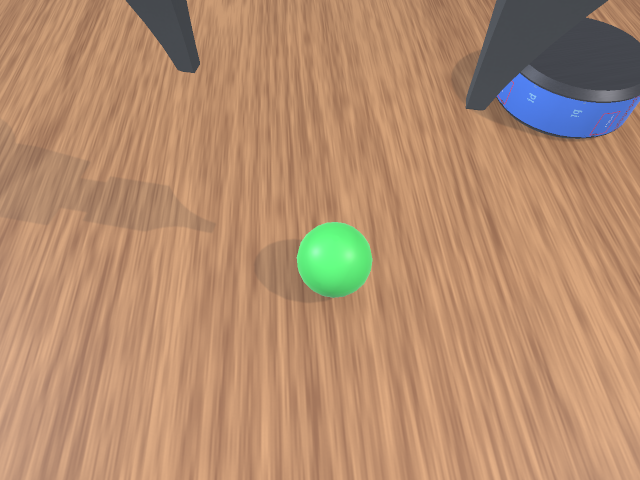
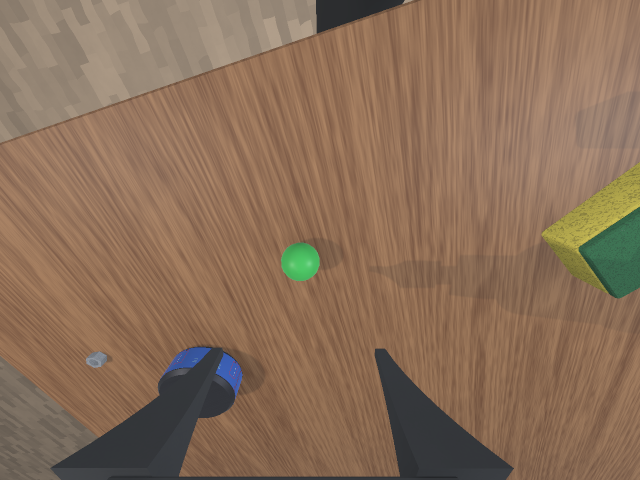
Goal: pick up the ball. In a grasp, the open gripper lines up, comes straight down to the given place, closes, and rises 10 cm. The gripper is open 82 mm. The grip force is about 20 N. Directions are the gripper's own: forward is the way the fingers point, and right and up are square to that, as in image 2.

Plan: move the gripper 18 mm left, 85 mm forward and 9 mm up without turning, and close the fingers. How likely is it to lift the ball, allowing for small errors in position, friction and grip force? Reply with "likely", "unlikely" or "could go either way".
likely

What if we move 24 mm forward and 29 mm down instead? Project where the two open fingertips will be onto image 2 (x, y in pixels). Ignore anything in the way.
(243, 350) and (362, 351)

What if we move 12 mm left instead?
(200, 350) and (352, 351)

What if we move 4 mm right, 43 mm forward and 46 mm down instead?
(258, 345) and (360, 345)
